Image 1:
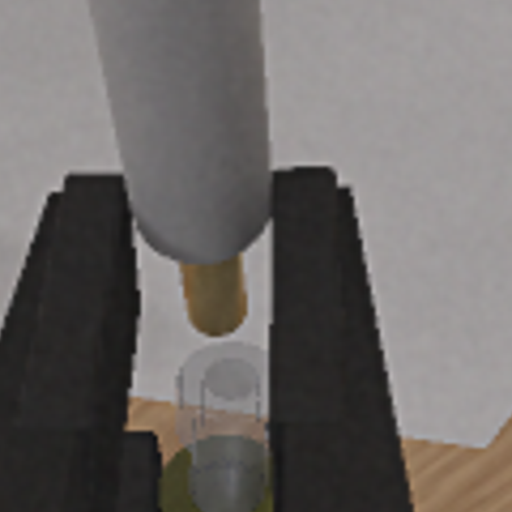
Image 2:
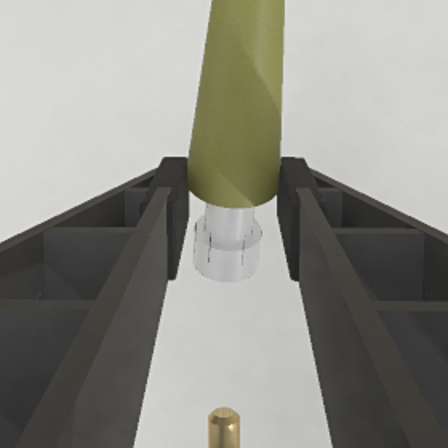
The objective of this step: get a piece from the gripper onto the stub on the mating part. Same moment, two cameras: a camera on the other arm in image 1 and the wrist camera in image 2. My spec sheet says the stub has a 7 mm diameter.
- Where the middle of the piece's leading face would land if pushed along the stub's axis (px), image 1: [216, 264]
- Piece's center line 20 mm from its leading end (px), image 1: [228, 483]
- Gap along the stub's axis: 32 mm
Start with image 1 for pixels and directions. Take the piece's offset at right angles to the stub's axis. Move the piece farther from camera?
No
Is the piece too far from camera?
Yes
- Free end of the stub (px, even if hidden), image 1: [218, 313]
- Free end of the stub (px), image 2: [223, 412]
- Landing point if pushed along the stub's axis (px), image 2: [225, 397]
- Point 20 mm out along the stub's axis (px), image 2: [223, 324]
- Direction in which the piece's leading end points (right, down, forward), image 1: [0.05, -0.88, -0.48]
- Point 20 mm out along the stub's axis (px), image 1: [228, 386]
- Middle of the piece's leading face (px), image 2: [225, 261]
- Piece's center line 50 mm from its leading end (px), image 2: [244, 51]
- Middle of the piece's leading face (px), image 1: [231, 378]
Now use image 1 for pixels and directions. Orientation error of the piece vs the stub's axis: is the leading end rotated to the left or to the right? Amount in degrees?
Right, 7°
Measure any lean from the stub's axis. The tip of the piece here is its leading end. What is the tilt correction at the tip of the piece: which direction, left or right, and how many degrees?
Left, 7°
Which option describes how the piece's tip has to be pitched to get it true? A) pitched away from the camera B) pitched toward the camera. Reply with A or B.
B
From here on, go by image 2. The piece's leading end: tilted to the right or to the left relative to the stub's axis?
Left
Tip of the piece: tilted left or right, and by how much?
Left by 4°
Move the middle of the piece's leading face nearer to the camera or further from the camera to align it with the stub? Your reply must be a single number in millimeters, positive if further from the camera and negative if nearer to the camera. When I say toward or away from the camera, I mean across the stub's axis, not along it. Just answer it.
-6
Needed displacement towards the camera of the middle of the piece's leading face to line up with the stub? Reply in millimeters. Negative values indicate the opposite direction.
6
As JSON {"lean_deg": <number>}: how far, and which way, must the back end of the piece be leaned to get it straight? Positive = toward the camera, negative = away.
{"lean_deg": -21}
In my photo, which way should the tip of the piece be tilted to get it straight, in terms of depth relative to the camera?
Toward the camera
